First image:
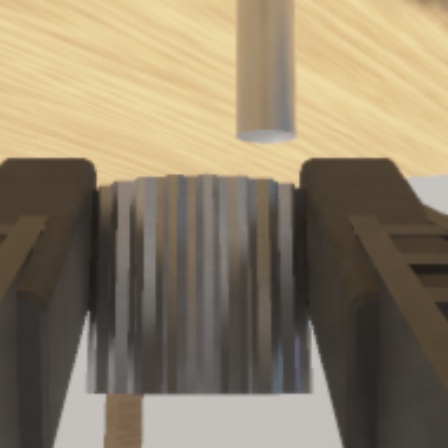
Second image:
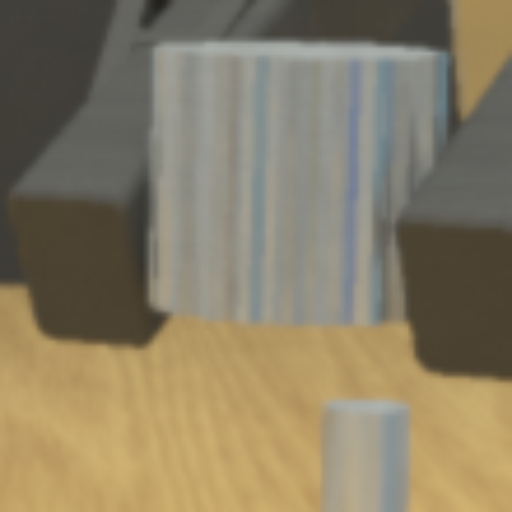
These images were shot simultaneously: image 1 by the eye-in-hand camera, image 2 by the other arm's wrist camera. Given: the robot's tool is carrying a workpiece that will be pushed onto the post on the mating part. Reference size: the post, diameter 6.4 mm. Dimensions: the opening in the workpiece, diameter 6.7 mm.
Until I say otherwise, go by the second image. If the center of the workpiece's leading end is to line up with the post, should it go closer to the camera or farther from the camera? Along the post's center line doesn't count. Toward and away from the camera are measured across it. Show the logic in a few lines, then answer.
The second image: leading end at (293, 307), post at (366, 405)
The first image: leading end at (199, 193), post at (266, 136)
Let g be the gap along the axis, d the offset away from the second image's camera, and s the offset to the right in the second image
s ≈ -5.5 mm
In the second image it looks 7.2 mm out along the axis: 0.99 g + 0.14 d = 7.2
In the first image it looks 5.8 mm out along the axis: 0.97 g - 0.21 d - 0.07 s = 5.8
Solving: g = 6.6 mm, d = 4.7 mm
Final answer: closer
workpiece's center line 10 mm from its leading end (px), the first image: (199, 294)
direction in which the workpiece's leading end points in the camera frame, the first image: [0.00, -0.95, 0.30]
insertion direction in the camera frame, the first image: [0.01, -0.95, 0.30]
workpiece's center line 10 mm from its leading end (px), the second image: (297, 175)
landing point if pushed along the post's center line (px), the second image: (292, 394)
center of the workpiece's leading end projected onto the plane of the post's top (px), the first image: (200, 130)
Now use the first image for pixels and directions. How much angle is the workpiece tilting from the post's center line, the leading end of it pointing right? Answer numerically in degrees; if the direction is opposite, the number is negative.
-1
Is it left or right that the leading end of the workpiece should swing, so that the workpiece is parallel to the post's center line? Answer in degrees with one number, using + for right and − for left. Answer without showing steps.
1
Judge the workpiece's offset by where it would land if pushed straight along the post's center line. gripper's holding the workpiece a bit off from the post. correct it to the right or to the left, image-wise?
to the right
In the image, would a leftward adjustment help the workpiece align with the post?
No
